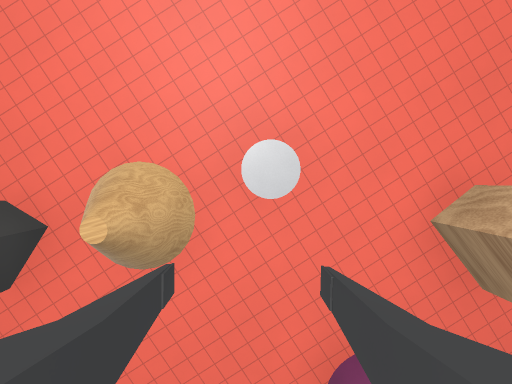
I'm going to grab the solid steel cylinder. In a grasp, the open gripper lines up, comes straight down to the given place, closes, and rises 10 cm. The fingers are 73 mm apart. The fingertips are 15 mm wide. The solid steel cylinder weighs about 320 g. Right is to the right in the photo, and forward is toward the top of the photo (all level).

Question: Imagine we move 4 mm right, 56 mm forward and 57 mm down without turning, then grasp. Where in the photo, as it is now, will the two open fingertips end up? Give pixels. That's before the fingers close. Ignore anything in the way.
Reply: (204, 170) and (305, 173)

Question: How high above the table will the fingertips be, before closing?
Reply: 15 mm

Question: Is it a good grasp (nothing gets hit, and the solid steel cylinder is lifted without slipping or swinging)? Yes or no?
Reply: Yes

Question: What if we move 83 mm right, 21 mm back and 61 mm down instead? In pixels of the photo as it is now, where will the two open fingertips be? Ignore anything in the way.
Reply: (310, 273) and (405, 275)

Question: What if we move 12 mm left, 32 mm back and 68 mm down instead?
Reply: (186, 285) and (279, 287)

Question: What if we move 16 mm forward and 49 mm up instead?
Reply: (124, 288) and (366, 292)

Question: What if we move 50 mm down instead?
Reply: (196, 250) and (300, 252)

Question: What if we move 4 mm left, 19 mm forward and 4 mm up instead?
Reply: (163, 240) and (314, 243)

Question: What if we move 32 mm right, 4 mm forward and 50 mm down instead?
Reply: (242, 244) and (345, 246)
